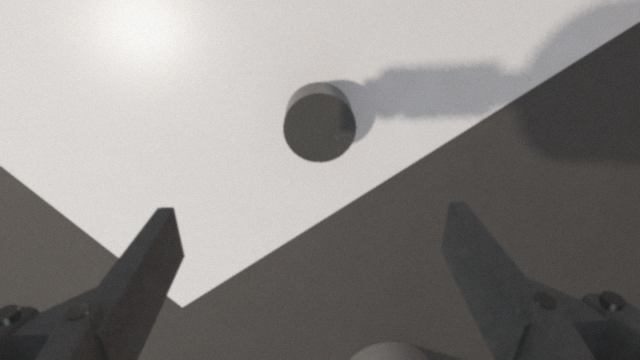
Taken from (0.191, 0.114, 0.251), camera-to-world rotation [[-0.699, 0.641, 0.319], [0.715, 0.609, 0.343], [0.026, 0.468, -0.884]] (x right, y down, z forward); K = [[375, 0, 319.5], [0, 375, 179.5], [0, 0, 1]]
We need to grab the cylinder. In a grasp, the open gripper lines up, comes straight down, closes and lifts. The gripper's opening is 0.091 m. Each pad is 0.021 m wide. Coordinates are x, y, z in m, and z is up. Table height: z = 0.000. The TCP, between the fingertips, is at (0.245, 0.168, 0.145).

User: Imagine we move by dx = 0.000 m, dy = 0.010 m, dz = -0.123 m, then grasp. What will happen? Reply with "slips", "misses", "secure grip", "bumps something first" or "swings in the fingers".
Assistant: secure grip
